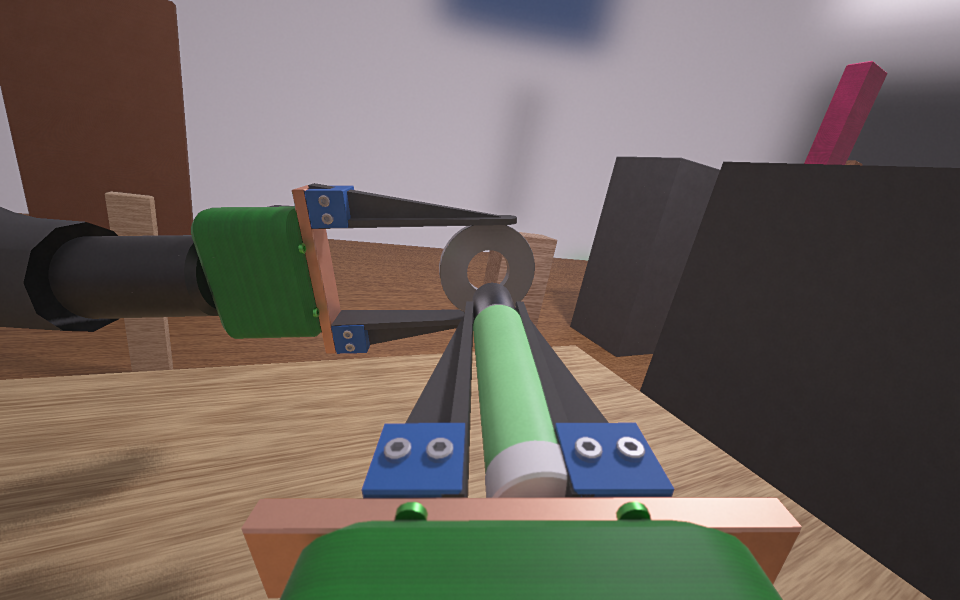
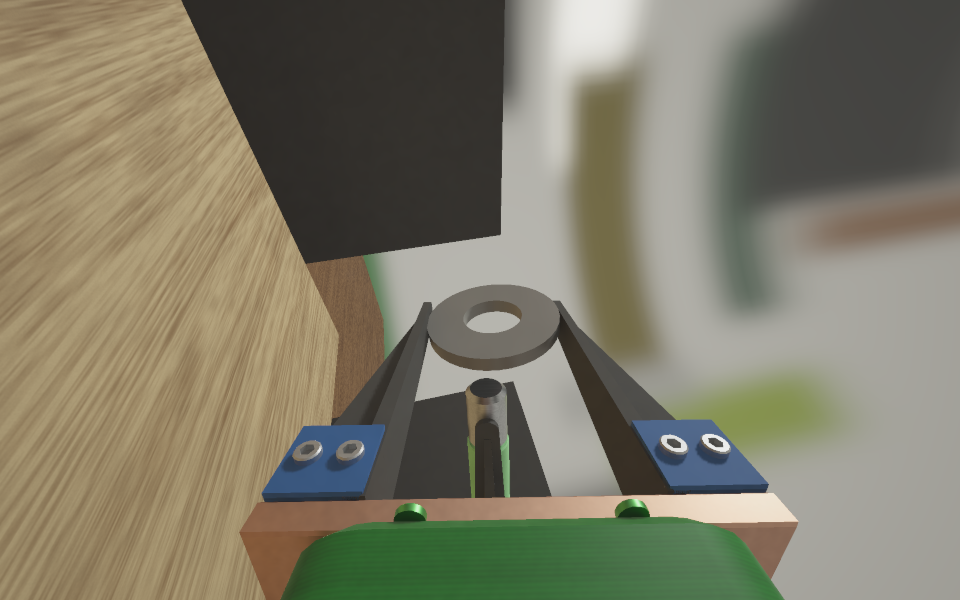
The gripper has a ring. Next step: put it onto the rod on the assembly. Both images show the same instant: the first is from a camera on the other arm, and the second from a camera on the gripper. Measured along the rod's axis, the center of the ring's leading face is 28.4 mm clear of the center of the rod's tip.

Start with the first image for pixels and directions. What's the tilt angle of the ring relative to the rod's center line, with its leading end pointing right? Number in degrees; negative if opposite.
+8.4

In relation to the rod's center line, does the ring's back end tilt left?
Yes

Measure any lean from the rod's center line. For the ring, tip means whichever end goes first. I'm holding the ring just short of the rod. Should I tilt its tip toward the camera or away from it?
Away from the camera.

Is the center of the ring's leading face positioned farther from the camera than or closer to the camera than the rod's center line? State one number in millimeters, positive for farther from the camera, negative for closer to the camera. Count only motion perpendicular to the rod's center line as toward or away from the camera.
-4

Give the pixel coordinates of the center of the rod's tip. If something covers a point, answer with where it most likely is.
[491, 299]

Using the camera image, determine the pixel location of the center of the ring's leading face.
[488, 271]

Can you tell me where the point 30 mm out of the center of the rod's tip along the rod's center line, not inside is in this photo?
[486, 278]

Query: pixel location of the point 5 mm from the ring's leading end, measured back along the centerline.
[486, 269]

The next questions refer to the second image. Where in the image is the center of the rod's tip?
[485, 387]

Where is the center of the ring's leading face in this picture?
[493, 327]

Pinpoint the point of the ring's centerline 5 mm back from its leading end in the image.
[492, 316]

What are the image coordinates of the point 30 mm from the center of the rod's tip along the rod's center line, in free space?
[483, 325]

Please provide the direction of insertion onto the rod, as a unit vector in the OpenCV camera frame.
[0.04, 0.92, 0.38]

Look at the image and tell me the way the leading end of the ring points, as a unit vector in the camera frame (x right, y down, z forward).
[0.10, 0.86, 0.51]

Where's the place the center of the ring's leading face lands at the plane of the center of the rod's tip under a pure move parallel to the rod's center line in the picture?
[495, 385]

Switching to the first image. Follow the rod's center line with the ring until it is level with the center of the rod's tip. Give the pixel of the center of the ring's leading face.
[493, 290]
